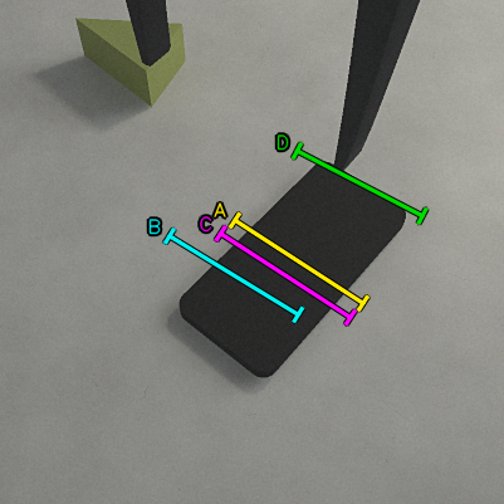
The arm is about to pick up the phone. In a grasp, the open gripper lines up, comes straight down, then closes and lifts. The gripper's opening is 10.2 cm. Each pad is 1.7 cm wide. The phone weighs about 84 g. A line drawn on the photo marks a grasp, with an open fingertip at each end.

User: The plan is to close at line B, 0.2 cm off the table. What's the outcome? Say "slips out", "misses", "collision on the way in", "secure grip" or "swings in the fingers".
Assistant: collision on the way in
